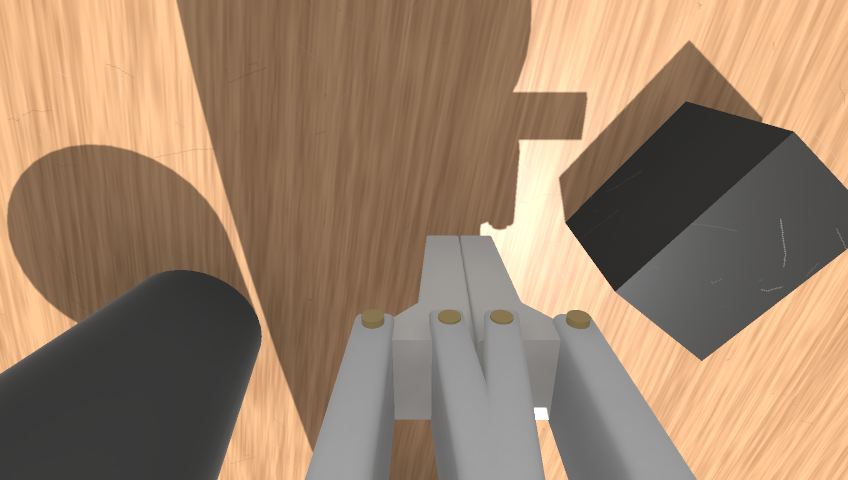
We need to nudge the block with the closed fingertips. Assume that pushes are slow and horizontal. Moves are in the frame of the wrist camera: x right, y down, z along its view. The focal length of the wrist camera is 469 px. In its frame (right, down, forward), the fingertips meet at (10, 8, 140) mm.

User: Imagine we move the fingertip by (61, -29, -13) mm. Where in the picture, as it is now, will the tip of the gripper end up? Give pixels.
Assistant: (685, 164)

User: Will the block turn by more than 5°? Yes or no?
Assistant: Yes
